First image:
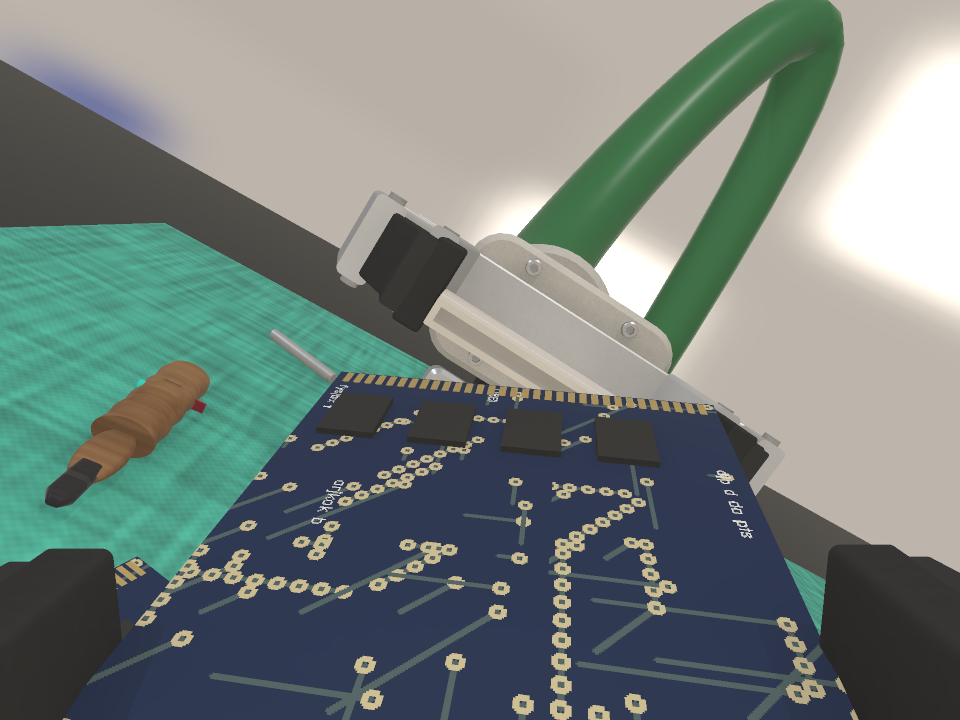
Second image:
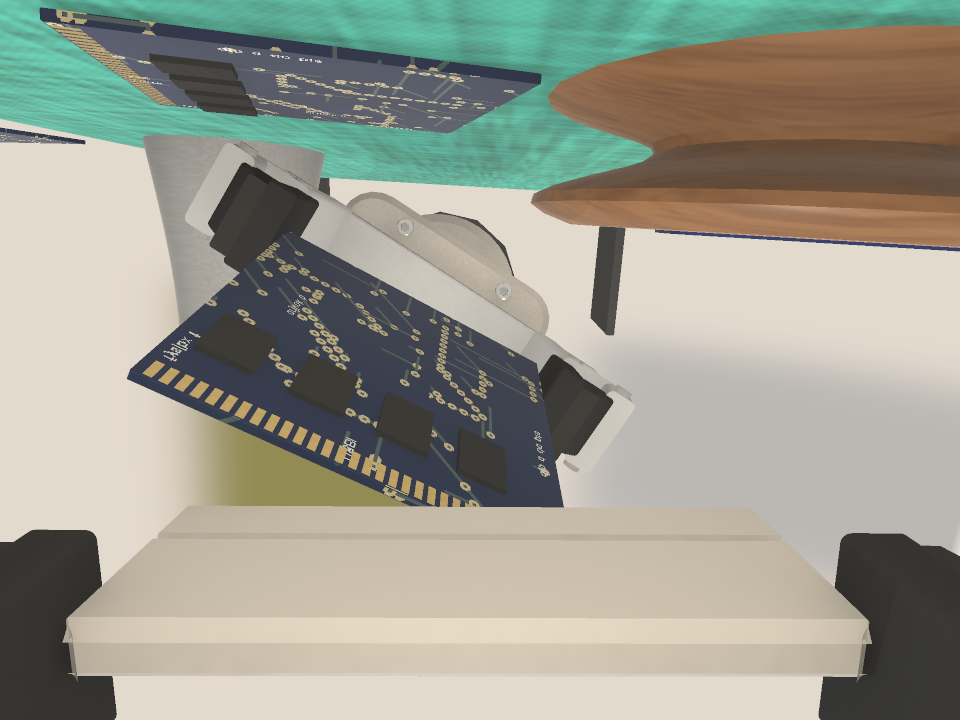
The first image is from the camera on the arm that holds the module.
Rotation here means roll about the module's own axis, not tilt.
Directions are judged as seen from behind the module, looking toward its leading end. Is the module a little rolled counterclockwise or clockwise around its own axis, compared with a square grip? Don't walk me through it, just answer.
Clockwise
